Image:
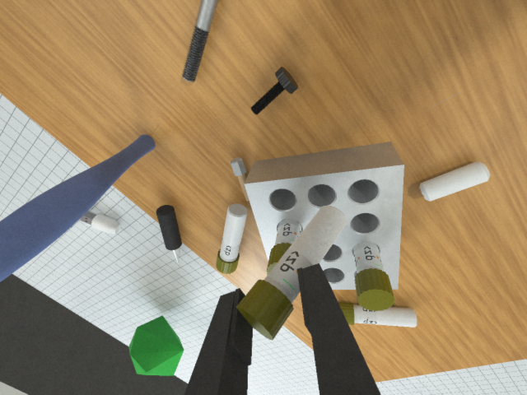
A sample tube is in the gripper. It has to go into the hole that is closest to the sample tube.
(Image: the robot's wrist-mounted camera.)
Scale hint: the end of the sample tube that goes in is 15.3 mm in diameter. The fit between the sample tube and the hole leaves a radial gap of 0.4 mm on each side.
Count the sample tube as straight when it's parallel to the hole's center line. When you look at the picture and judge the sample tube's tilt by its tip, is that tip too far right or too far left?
The tip is too far right.

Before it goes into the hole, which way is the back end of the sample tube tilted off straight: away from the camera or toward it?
The back end is tilted 10° away from the camera.

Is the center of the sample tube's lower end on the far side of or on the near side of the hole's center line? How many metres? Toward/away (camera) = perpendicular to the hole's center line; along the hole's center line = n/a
0.001 m to the near side

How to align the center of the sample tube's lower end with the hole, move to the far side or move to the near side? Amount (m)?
0.001 m to the far side

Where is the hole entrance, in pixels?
(321, 196)

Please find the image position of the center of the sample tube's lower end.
(333, 215)

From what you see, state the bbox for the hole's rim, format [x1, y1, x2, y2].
[307, 185, 335, 207]

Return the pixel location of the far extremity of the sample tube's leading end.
(334, 224)

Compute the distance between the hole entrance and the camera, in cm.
16.1 cm

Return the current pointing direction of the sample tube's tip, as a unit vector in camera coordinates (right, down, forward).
[0.61, -0.62, 0.49]

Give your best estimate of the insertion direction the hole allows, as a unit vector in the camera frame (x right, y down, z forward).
[0.17, -0.56, 0.81]

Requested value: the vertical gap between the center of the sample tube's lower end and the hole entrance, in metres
0.020

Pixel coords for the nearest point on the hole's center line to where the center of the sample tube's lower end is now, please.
(321, 217)

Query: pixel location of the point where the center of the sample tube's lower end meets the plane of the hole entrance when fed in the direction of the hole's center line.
(331, 194)

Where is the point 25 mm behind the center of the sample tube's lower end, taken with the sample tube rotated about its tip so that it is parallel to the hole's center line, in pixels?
(336, 250)
